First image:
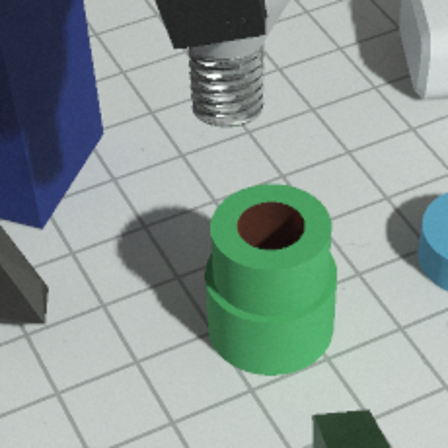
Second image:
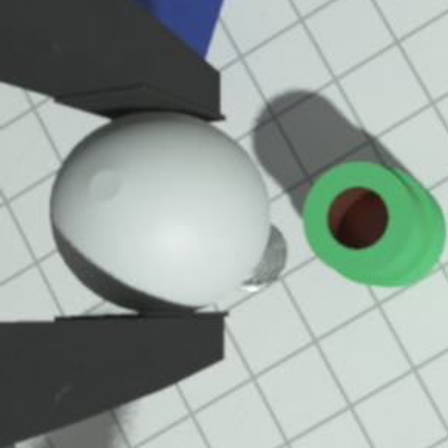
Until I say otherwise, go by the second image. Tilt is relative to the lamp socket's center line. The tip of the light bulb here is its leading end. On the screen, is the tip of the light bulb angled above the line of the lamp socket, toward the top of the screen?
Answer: No
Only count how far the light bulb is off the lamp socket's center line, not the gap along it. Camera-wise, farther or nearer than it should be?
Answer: Farther
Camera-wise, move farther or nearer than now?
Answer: Nearer
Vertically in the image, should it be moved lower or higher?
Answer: Higher
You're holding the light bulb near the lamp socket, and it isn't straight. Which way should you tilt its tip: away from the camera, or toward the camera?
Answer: away
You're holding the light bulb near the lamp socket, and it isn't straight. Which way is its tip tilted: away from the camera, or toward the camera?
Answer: toward
